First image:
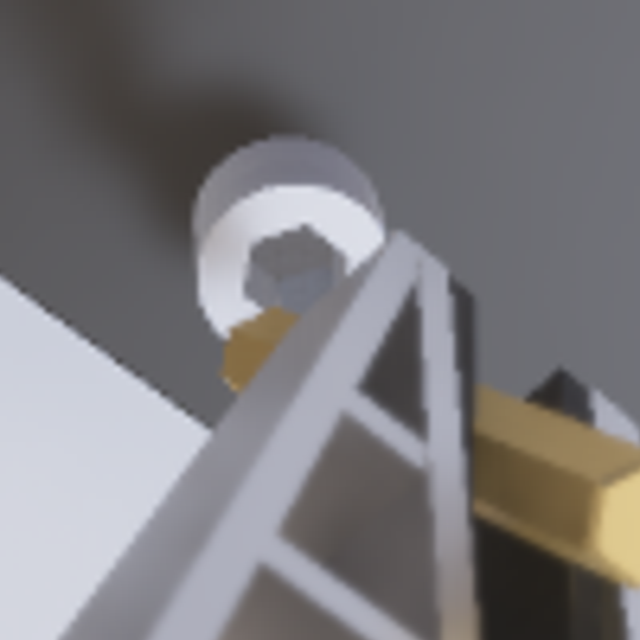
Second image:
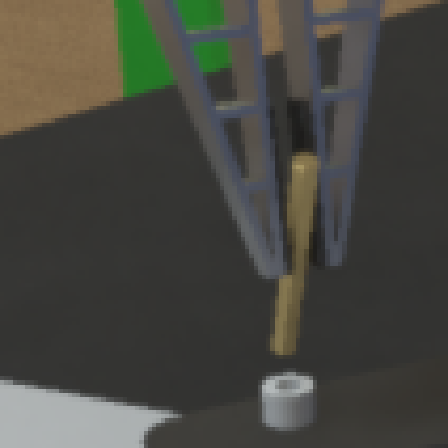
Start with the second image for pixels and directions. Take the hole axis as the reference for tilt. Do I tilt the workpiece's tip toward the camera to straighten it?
Yes.
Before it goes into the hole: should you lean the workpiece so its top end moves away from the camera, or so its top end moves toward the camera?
away
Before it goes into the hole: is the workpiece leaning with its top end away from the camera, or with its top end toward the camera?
toward
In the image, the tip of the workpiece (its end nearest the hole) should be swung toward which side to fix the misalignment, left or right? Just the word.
right
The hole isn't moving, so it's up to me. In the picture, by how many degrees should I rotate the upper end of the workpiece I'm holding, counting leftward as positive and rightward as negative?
7°
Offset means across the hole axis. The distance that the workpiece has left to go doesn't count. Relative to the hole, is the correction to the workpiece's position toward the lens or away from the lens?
Toward the lens
